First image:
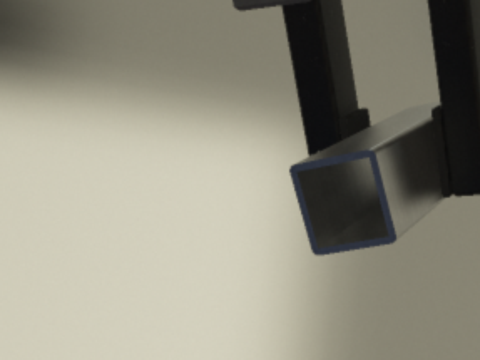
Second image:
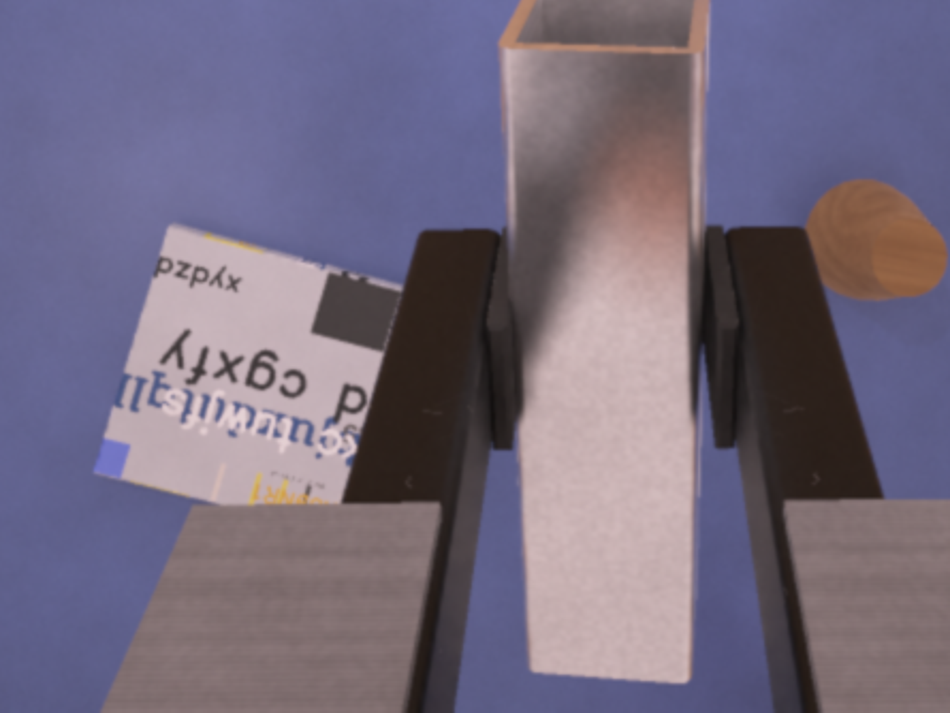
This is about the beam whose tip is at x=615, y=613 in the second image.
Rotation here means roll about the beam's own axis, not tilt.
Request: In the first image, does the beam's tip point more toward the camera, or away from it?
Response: Toward
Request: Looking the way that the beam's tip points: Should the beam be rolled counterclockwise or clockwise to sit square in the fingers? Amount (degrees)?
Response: 6° counterclockwise
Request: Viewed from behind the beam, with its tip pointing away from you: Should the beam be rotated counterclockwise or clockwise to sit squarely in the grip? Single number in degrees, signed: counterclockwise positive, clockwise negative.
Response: 6
